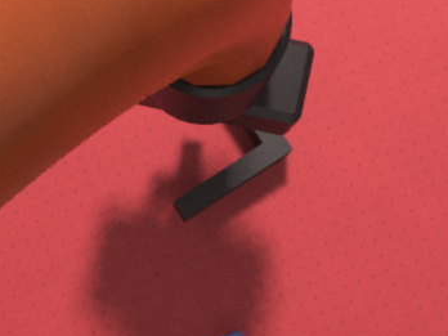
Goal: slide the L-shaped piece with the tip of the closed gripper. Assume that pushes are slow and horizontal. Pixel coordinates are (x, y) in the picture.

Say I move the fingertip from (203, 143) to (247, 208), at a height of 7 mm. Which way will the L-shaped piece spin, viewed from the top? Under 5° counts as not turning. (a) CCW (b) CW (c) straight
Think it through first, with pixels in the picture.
In the picture, it goes mostly down.
The center of mass is at (238, 154).
The push's line passes left of the center of mass.
Pushing down, left of the center of mass, turns it counterclockwise.
Answer: a
